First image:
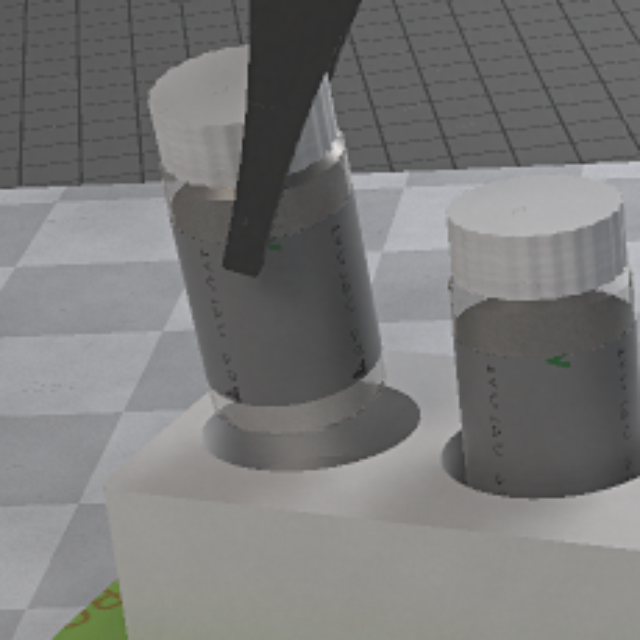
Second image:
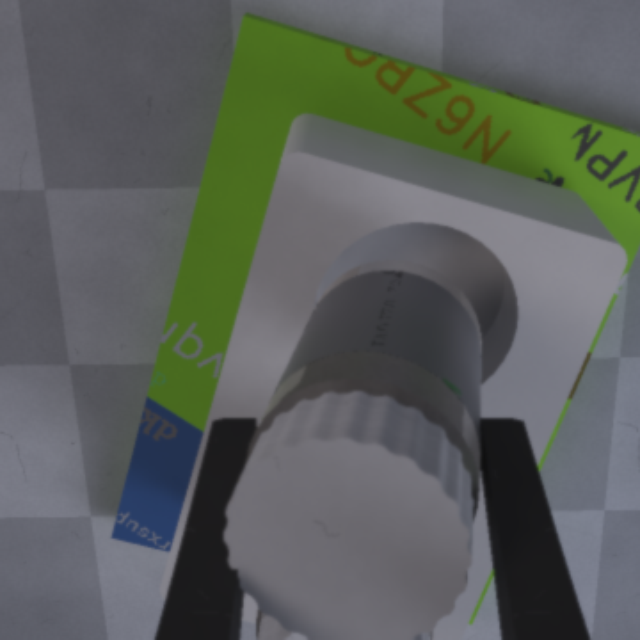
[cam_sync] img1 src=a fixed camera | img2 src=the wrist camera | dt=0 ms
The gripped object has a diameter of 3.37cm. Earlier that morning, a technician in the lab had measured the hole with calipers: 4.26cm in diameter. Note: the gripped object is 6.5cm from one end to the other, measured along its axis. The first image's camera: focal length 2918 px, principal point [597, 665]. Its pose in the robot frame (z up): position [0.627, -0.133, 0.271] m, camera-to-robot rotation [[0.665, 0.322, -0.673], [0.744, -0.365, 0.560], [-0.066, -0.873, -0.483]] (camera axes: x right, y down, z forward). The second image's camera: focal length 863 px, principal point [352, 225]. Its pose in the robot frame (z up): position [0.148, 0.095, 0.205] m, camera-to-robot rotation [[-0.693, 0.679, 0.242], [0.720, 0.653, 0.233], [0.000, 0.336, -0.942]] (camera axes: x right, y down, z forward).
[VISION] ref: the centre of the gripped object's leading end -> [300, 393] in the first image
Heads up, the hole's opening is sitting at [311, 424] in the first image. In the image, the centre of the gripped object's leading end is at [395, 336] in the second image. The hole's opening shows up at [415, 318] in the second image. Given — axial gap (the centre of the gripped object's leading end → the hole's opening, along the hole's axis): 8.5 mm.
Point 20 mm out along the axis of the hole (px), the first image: [299, 328]
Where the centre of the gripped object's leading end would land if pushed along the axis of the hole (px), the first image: [306, 434]
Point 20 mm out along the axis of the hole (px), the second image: [423, 366]
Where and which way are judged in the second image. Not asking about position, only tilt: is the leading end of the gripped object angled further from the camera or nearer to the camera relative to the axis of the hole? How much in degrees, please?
Further, 3°
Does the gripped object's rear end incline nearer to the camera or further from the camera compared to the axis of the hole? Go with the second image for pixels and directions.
Nearer
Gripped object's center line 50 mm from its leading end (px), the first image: [252, 158]
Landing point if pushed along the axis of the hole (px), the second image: [393, 317]
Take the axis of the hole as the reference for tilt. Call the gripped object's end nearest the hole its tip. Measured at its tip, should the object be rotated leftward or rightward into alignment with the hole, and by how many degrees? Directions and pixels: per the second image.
Leftward, 8°
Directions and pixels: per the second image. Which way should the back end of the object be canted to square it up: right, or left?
It should be canted right.
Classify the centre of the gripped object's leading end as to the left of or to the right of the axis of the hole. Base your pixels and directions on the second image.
Left
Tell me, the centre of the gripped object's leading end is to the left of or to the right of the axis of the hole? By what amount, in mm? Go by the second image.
Left, 4.5 mm
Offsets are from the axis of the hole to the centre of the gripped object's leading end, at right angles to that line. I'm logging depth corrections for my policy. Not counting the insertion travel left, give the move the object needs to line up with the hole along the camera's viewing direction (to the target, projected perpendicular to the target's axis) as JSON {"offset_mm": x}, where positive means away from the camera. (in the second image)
{"offset_mm": 0.9}
